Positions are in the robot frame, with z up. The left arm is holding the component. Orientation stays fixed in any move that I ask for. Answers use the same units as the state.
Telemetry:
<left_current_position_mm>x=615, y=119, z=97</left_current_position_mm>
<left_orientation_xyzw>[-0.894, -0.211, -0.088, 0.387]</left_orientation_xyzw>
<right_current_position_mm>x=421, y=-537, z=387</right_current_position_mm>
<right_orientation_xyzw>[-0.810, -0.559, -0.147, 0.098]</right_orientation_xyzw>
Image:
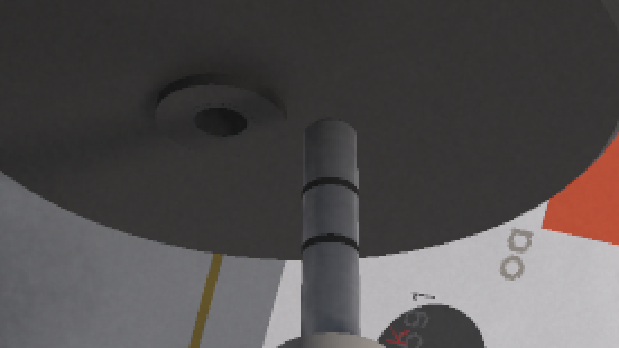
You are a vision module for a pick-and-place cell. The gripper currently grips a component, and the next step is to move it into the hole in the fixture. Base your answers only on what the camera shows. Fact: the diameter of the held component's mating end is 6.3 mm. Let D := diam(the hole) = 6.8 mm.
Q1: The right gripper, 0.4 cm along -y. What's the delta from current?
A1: x=0, y=-4, z=0
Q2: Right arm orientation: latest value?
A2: [-0.810, -0.559, -0.147, 0.098]
